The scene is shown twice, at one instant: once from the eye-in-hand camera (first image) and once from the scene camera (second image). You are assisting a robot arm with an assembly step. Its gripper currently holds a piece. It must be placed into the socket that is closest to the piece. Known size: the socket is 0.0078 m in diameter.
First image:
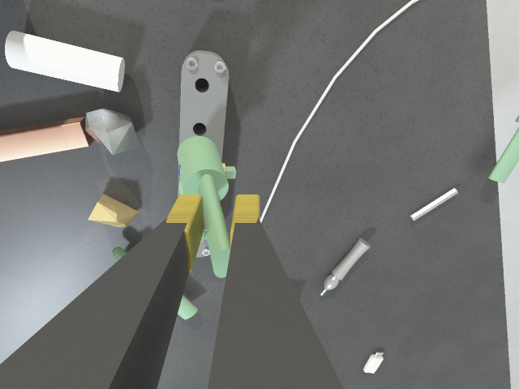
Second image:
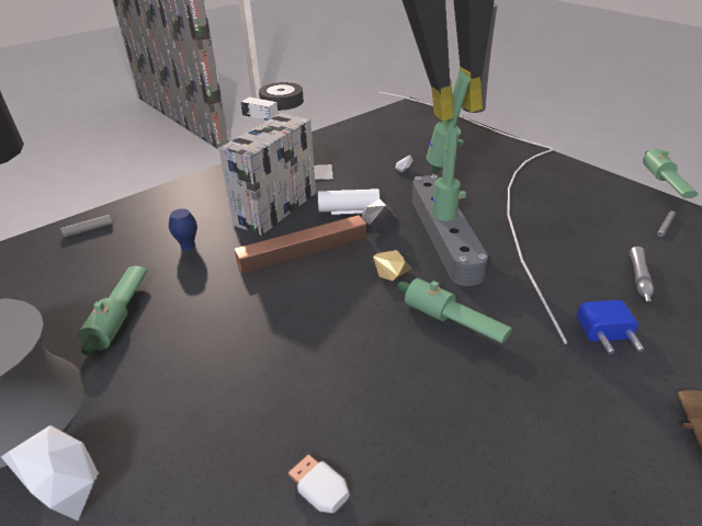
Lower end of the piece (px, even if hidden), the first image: x=195, y=142
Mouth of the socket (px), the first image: x=199, y=129
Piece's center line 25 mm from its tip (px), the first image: x=201, y=169
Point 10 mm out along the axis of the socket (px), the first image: x=199, y=134
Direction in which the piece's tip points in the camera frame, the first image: [-0.26, -0.63, 0.73]
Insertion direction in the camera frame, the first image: [-0.15, -0.47, 0.87]
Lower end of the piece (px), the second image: x=434, y=171
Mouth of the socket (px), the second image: x=435, y=198
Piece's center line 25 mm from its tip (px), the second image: x=442, y=145
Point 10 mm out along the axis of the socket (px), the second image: x=436, y=188
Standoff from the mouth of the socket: 26 mm
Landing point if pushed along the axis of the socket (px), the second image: x=432, y=198
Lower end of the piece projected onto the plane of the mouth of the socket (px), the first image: x=195, y=128
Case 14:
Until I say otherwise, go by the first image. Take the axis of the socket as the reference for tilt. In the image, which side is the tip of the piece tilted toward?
Left
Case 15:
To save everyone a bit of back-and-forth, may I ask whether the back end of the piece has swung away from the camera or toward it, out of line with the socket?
Away
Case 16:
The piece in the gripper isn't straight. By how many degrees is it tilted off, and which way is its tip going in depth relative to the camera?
11°, tip toward the camera
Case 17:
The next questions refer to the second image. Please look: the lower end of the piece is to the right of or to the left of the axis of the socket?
Left
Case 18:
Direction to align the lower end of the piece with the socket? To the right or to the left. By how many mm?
2 mm right
